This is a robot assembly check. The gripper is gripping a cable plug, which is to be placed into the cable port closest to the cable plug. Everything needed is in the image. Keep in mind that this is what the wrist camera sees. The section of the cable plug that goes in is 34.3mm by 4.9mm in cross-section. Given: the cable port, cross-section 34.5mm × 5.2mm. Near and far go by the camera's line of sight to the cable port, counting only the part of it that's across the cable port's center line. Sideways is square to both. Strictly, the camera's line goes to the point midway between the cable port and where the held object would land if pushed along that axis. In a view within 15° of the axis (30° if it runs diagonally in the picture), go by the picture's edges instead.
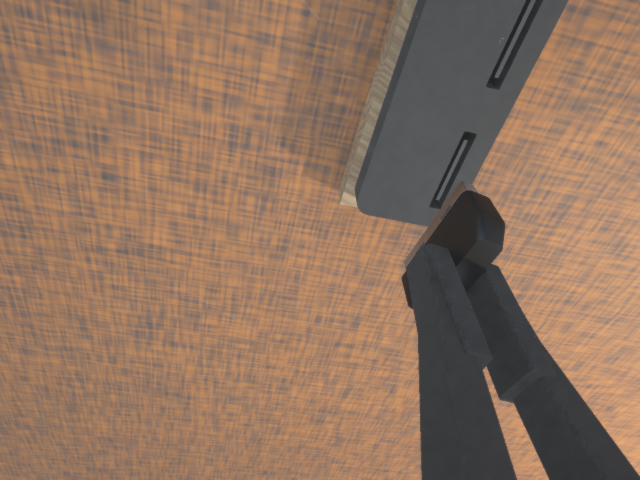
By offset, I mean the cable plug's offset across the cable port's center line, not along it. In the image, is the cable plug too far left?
Yes
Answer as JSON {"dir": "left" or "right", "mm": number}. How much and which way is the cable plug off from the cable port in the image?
{"dir": "left", "mm": 12}
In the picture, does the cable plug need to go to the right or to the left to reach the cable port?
It needs to go to the right.
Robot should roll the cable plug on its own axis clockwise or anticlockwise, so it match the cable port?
anticlockwise
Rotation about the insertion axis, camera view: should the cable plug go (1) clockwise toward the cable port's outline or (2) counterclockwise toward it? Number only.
2
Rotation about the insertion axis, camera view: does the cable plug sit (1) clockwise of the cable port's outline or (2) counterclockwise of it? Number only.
1
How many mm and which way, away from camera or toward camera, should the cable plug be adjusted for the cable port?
10 mm away from the camera.
